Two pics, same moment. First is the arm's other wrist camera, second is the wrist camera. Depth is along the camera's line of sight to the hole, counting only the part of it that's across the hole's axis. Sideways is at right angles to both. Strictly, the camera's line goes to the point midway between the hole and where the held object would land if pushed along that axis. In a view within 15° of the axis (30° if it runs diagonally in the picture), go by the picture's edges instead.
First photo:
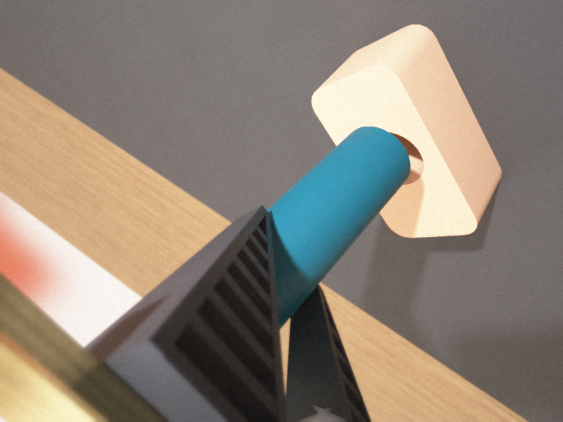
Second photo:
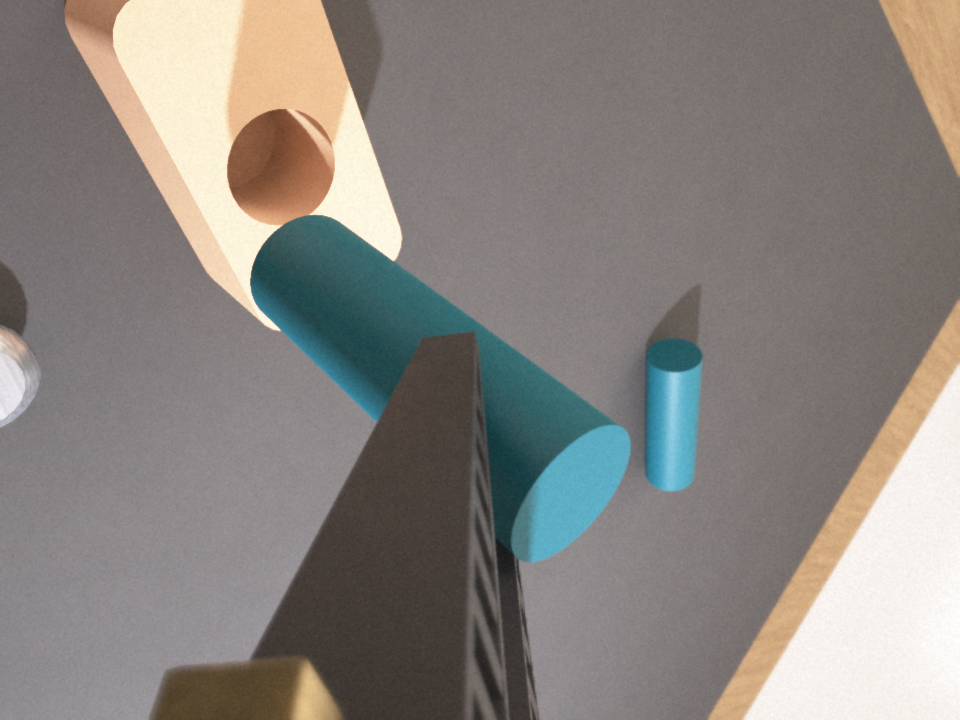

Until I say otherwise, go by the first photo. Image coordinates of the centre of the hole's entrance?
[392, 159]

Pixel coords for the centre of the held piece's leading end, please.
[376, 158]

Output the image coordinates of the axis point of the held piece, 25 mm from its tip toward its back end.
[342, 193]

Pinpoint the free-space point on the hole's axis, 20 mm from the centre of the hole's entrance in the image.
[372, 186]

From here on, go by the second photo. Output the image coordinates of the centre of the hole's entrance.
[283, 168]

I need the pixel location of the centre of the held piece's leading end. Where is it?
[305, 270]

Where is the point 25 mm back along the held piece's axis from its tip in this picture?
[363, 318]

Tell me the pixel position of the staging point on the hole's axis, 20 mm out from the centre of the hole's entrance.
[322, 190]

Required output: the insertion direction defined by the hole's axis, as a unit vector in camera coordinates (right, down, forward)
[-0.63, -0.42, 0.66]

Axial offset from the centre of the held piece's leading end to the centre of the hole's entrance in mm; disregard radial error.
22.7 mm

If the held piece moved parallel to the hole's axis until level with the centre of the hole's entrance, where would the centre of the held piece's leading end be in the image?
[263, 240]

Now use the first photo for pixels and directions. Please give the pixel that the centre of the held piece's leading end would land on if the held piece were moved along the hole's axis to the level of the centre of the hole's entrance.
[400, 126]

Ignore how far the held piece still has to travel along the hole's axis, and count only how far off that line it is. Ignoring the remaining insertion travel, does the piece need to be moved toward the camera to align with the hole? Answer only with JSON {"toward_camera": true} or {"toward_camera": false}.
{"toward_camera": false}

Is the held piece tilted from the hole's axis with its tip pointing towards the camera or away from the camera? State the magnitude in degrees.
3° away

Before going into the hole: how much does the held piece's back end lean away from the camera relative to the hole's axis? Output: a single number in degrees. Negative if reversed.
-3
